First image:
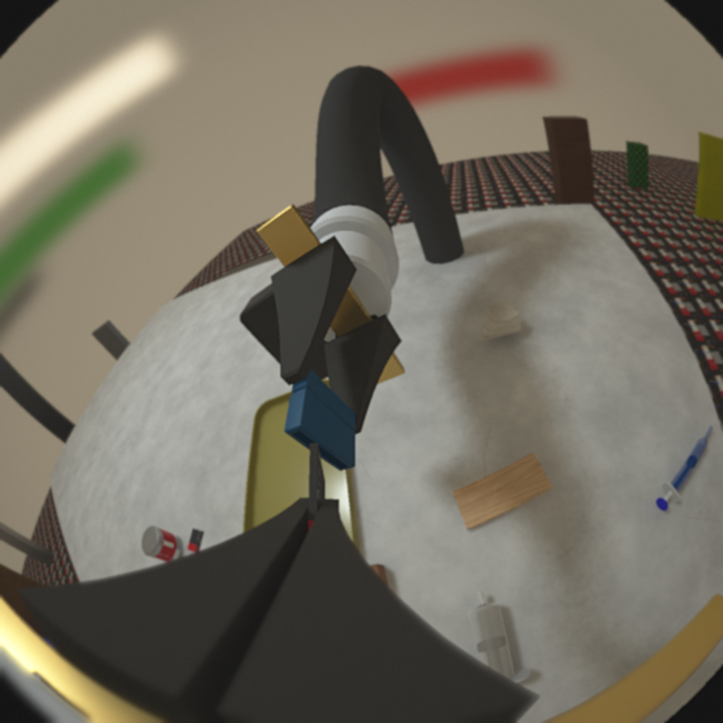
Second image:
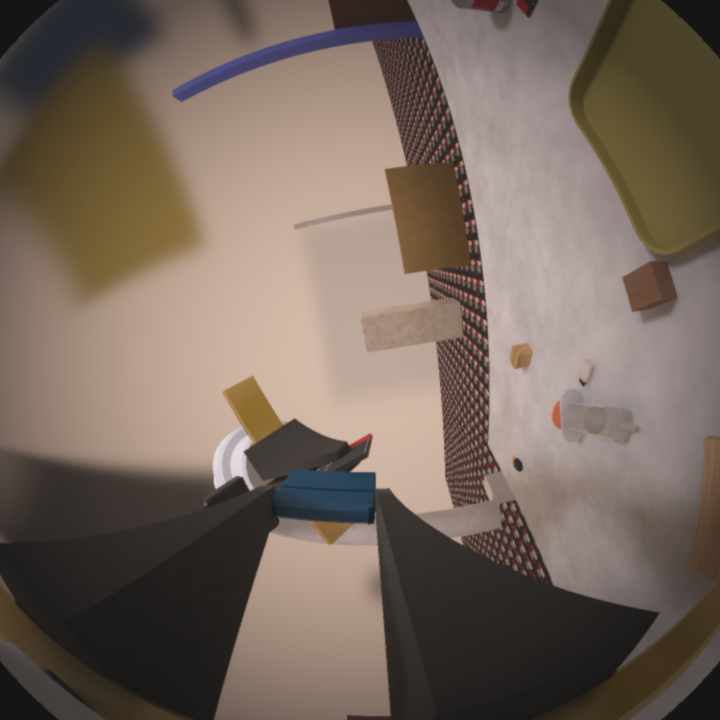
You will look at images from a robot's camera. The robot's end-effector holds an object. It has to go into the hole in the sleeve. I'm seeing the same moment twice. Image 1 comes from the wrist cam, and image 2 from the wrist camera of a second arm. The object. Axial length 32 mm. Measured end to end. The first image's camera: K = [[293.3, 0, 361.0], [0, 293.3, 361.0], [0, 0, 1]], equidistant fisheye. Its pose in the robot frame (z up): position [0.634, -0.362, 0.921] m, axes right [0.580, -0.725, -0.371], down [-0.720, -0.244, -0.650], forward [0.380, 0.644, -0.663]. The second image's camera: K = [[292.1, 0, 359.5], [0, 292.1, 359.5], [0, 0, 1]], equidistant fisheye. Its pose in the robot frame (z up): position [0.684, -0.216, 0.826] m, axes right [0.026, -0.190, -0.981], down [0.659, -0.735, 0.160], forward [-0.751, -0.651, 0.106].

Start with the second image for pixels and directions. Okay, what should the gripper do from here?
Tilt the object's back end 3 degrees left and 2 degrees to the near side, pivoting on its leading end. Turn it 32 degrees counterclockwise, as seen from its back end. Move the object 2.0 mm to the far side. Then guide it straight in.
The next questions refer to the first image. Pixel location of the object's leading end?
[318, 463]
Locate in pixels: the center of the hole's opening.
[322, 451]
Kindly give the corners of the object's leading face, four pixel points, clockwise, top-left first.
[309, 442], [317, 442], [325, 479], [318, 479]
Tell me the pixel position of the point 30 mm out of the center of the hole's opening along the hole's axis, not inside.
[316, 549]
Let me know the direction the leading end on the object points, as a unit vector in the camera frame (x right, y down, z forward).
[-0.07, -0.68, 0.73]
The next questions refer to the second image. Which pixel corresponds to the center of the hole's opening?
[333, 479]
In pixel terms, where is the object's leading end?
[337, 471]
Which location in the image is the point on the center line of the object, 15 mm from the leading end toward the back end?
[343, 458]
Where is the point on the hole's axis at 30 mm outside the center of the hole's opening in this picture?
[344, 451]
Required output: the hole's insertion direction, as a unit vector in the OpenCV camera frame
[-0.06, 0.01, -1.00]
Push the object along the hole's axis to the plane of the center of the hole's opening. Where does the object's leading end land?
[335, 474]
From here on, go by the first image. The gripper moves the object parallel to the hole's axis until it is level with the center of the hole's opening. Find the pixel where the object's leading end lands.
[318, 454]
